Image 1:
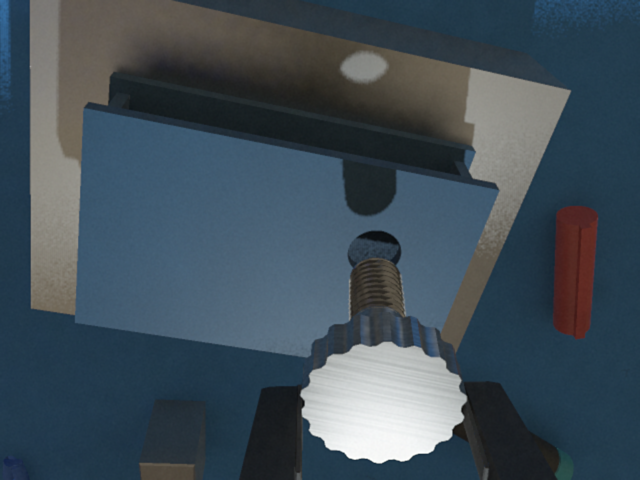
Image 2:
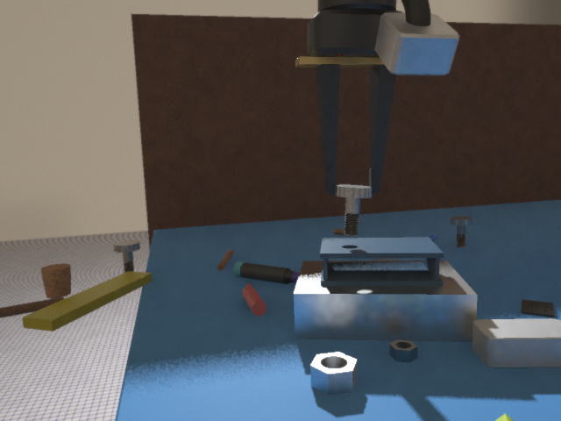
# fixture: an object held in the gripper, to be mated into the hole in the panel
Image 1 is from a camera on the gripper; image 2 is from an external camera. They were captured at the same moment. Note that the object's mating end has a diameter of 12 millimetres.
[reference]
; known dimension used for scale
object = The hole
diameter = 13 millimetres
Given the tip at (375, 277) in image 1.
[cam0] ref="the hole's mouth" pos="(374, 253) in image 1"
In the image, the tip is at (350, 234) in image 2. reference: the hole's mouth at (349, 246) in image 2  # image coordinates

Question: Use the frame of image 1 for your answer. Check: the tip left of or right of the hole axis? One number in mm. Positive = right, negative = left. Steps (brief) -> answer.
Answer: Tip at (375, 277), hole at (374, 253)
Gap along the axis ≈ 10.0 mm
Pushed straight in, it lands at (370, 254)
Its miss has a component of 4.0 px left
Scale that way ≈ 4.17 px/mm
Offset = 4.0 / 4.17 = 1.0 mm
So: -1.0
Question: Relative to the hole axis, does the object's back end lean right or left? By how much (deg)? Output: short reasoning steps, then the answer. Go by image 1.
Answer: Tip at (375, 277)
30 mm back along its center line: (380, 368)
If it were straight, that would be at (392, 369)
The difference has a component of 12.0 px left
At about 5.37 px/mm, that's 12.0 / 5.37 = 2.2 mm
Its back end leans asin(2.2 / 30) = 4° that way, so its tip points right
So: Left, 4 deg
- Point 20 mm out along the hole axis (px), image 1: (384, 303)
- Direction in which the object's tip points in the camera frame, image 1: [0.04, -0.51, 0.86]
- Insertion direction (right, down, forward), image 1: [-0.04, -0.52, 0.86]
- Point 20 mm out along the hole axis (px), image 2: (349, 222)
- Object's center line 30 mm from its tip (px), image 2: (353, 198)
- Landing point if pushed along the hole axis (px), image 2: (351, 246)
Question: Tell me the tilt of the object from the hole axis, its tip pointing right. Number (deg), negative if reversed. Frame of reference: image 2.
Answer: -4
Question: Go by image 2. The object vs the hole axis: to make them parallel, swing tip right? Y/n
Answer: Yes
